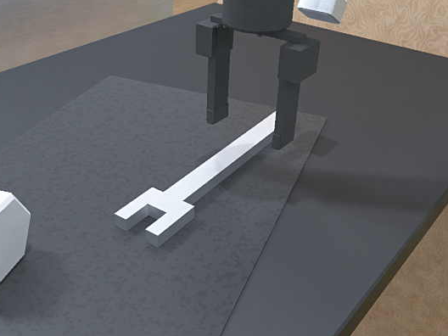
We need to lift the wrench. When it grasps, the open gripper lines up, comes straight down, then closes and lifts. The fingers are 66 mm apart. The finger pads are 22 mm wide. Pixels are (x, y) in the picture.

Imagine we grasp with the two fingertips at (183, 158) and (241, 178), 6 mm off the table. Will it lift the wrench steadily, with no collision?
Yes.
